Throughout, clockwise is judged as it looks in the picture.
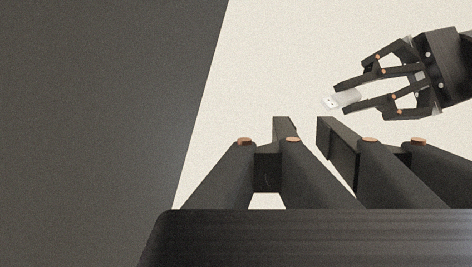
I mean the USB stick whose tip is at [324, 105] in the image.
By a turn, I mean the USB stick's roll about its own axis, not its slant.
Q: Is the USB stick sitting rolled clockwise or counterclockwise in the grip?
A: Counterclockwise
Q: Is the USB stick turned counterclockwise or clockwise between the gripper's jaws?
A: Counterclockwise
